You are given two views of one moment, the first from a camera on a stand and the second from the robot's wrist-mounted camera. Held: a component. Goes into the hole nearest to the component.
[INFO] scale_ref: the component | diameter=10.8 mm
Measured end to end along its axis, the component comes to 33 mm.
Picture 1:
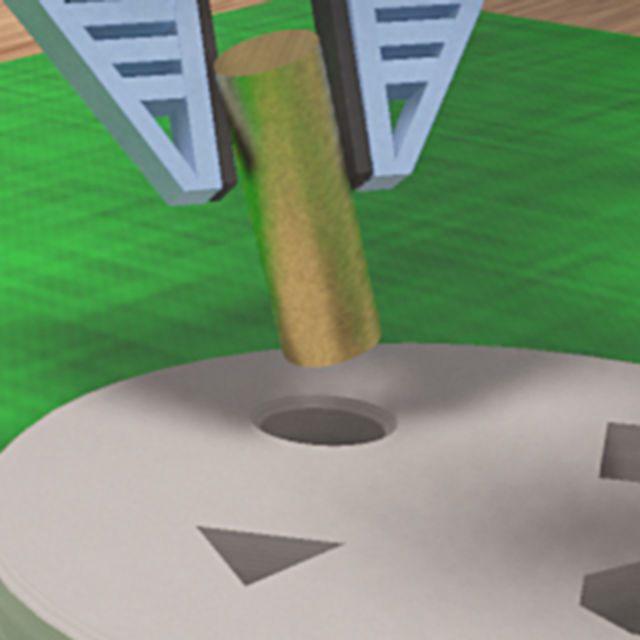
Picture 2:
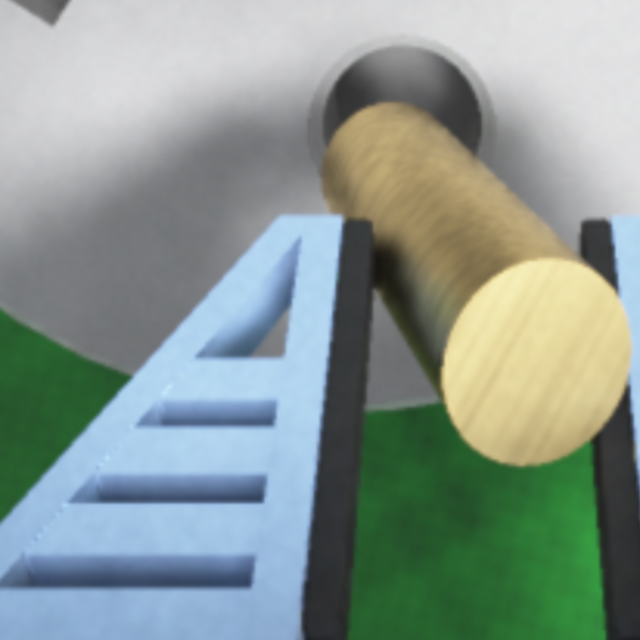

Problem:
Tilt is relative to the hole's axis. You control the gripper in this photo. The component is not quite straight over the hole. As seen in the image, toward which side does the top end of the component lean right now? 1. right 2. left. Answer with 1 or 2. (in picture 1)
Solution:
2
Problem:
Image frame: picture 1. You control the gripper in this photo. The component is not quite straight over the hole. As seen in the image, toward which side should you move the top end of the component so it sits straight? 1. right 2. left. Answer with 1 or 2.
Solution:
1
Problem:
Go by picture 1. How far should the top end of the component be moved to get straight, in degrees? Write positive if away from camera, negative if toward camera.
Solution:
+9°
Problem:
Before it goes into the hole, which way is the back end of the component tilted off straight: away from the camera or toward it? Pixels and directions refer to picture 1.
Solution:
The back end is tilted 9° toward the camera.
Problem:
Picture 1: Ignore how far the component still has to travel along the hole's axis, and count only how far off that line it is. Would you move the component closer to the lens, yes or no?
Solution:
Yes
